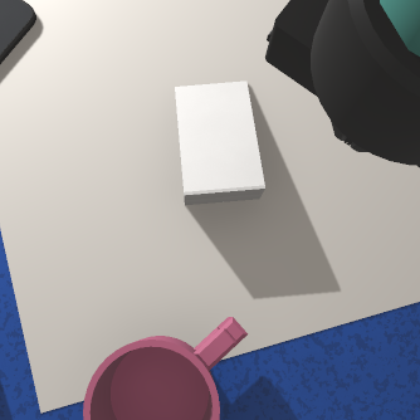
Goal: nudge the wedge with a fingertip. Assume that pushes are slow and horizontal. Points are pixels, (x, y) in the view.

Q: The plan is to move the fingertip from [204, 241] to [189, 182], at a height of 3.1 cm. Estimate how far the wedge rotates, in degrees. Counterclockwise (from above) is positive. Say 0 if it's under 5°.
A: -17
